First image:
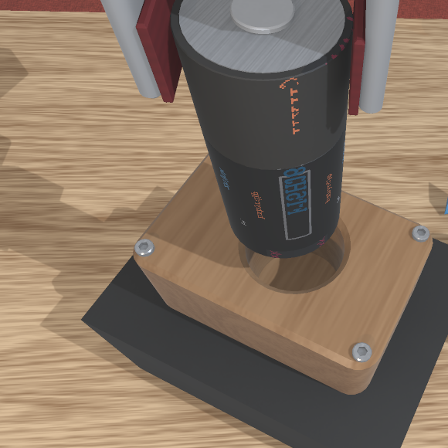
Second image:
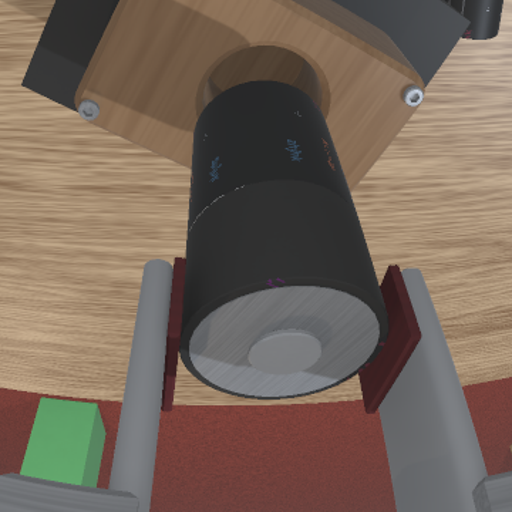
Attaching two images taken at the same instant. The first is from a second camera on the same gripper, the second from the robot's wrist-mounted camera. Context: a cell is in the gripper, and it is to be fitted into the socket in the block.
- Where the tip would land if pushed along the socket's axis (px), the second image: (255, 104)
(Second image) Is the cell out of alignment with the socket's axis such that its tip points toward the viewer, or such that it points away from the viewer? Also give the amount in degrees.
0.0°
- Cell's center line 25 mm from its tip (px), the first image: (278, 152)
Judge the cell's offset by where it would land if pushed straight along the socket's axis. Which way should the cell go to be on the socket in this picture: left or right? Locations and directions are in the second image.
right
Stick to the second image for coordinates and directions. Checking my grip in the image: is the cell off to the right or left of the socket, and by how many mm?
Left, 2.2 mm
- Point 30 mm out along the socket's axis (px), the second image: (274, 168)
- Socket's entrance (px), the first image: (294, 243)
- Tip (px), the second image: (260, 140)
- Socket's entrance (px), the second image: (263, 104)
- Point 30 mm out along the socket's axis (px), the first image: (290, 187)
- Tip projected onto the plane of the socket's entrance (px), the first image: (288, 243)
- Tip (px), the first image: (284, 210)
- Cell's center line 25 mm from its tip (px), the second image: (269, 205)
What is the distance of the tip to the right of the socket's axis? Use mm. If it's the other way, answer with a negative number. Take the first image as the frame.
-2.2
